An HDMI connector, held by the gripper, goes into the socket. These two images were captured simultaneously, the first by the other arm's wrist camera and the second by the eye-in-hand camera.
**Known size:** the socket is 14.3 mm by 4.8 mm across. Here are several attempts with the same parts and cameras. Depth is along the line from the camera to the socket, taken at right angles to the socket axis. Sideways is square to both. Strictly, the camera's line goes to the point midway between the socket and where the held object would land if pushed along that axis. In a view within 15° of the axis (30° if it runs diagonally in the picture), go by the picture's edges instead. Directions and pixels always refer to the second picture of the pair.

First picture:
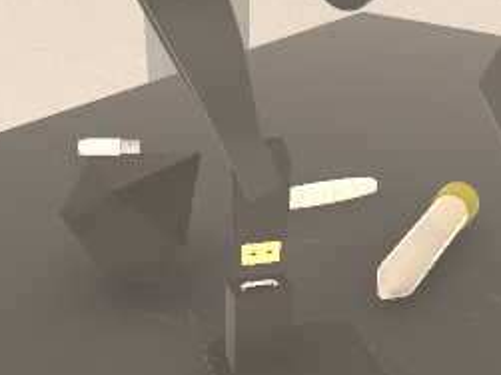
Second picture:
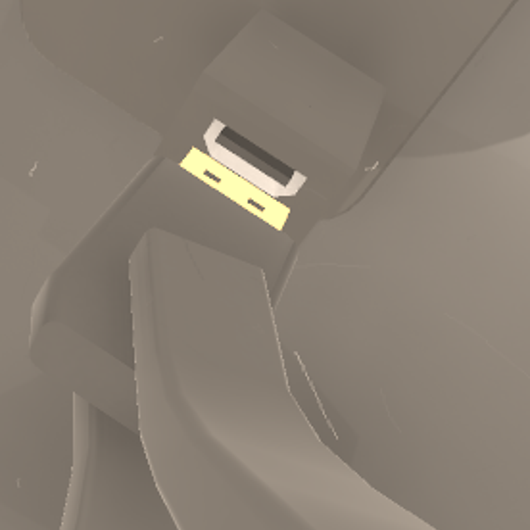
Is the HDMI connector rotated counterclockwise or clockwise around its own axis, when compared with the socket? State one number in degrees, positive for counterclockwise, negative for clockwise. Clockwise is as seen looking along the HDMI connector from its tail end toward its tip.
0
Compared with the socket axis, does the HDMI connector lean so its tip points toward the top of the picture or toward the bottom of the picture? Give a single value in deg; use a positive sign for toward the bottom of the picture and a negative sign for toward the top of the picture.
0
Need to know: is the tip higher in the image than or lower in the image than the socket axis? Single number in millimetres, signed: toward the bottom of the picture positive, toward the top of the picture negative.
0.0
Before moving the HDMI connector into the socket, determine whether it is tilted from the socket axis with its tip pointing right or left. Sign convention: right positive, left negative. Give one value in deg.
0
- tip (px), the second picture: [232, 191]
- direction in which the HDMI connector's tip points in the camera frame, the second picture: [0.36, -0.48, 0.80]

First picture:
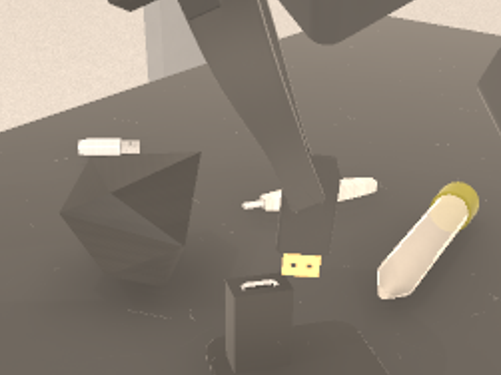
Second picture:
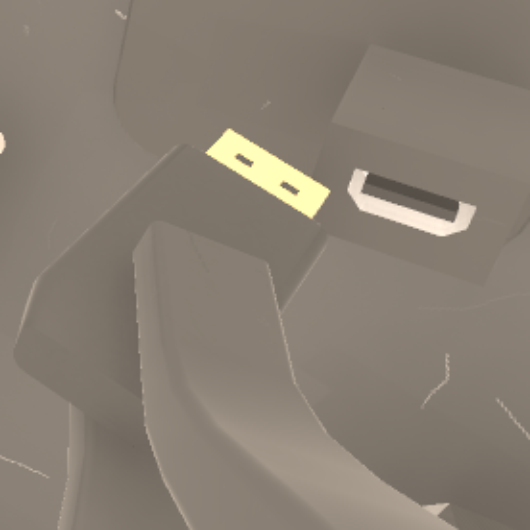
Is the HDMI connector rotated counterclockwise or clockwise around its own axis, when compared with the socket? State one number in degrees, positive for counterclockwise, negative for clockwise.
-11
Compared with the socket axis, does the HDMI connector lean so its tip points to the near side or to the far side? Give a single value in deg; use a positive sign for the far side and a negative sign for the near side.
-8
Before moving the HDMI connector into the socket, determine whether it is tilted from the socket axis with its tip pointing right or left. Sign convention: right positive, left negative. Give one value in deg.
7
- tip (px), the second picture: [272, 172]
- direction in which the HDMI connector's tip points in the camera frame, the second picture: [0.50, -0.53, 0.69]

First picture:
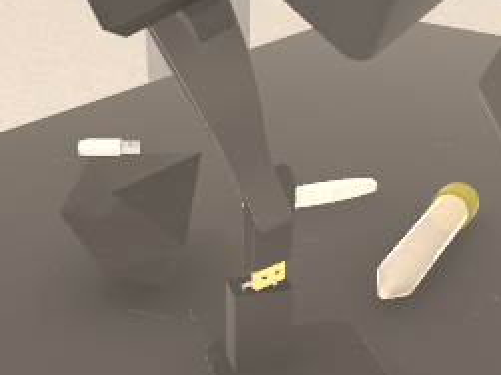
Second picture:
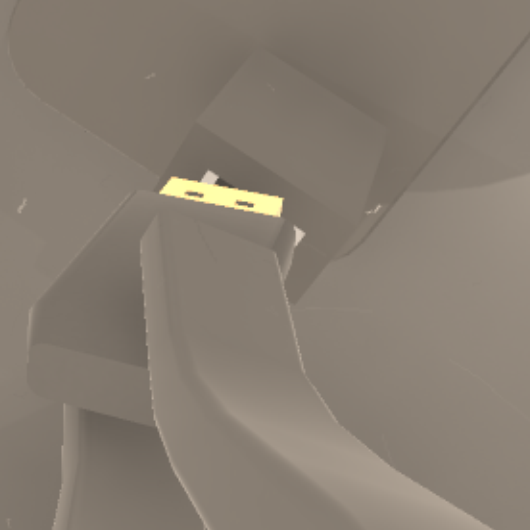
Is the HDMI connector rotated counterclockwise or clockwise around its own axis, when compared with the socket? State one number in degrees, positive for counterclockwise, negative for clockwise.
24
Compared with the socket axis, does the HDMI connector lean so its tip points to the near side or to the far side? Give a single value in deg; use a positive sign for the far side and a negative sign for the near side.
2
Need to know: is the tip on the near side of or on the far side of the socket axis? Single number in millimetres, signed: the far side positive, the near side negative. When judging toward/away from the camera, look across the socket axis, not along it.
-0.2
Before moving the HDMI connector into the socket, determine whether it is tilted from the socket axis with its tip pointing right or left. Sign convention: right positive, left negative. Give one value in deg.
0
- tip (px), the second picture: [224, 203]
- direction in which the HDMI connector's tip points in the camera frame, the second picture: [0.34, -0.45, 0.82]

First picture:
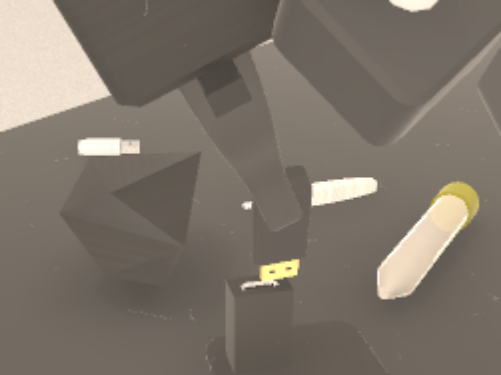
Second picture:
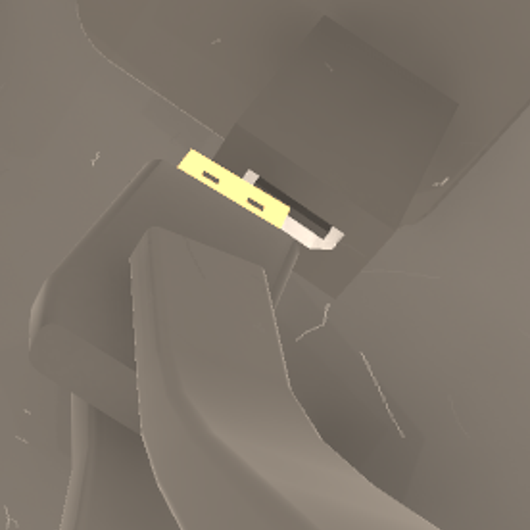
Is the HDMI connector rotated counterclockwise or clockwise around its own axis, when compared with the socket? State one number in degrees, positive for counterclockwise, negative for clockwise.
2
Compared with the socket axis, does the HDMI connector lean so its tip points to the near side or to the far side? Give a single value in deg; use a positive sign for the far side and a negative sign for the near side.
11
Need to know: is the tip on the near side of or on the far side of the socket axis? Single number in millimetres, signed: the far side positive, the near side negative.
-0.6
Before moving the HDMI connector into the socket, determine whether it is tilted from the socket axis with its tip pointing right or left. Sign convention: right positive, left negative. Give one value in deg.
-3
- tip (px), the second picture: [232, 192]
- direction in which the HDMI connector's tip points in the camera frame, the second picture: [0.36, -0.48, 0.80]

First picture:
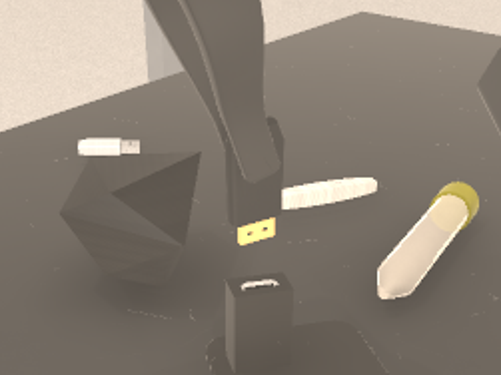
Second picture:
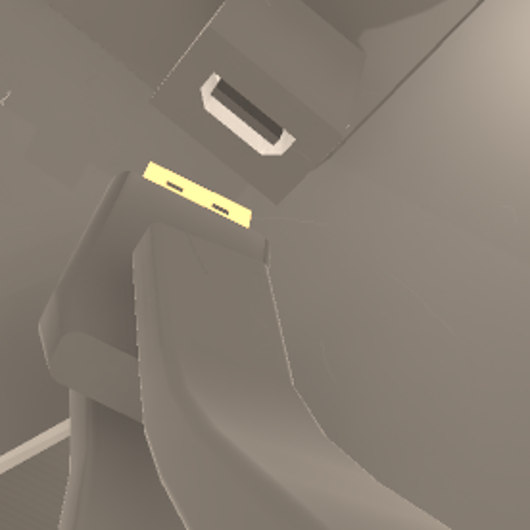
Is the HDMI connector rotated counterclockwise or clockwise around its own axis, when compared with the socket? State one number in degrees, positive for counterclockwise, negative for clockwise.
12
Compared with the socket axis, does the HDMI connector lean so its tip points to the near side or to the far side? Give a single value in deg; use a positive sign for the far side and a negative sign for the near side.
6
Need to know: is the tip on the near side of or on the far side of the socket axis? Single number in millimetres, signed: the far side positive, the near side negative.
5.6
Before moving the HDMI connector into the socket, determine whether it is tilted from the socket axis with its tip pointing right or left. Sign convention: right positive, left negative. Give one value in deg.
-4
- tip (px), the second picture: [193, 200]
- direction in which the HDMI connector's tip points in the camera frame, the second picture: [0.21, -0.46, 0.86]
